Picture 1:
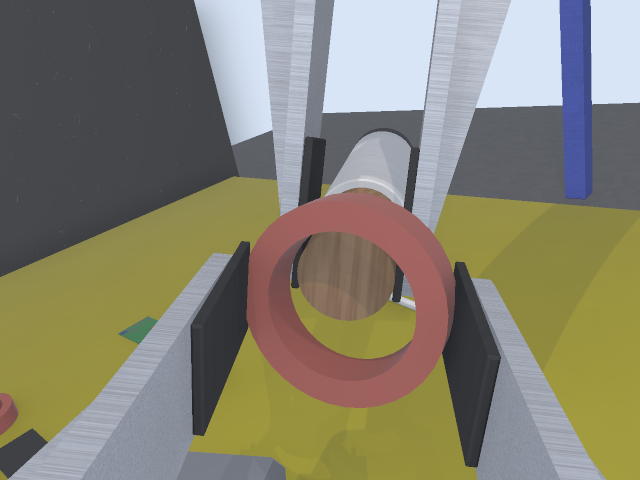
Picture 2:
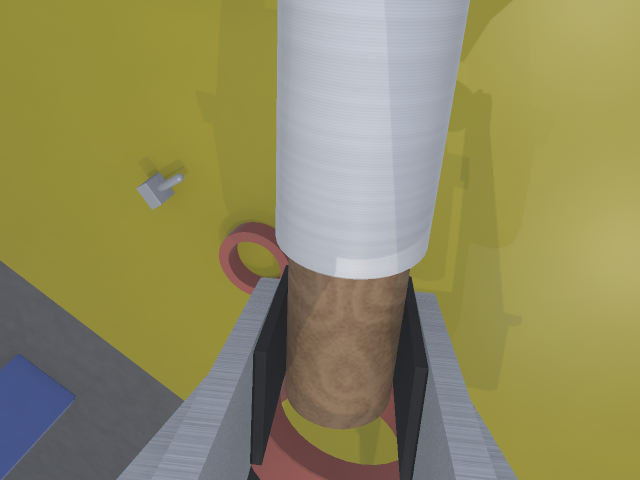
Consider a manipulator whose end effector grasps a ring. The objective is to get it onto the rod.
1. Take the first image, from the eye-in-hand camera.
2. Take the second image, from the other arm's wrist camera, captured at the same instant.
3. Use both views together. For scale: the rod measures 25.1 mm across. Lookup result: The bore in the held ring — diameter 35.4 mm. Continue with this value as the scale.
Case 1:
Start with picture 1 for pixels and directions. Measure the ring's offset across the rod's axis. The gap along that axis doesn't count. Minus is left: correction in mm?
-3.5 mm
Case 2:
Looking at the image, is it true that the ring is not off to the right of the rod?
No
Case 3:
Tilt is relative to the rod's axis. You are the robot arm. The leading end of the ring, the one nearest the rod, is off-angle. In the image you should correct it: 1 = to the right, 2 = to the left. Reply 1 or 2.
2
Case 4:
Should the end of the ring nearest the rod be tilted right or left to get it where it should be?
left
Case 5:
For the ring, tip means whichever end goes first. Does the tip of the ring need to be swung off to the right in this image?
No.
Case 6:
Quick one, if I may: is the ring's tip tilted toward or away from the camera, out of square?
Away
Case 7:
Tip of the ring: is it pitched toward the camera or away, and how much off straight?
Away, 3°
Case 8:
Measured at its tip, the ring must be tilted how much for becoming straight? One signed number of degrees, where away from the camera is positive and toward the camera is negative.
-3°
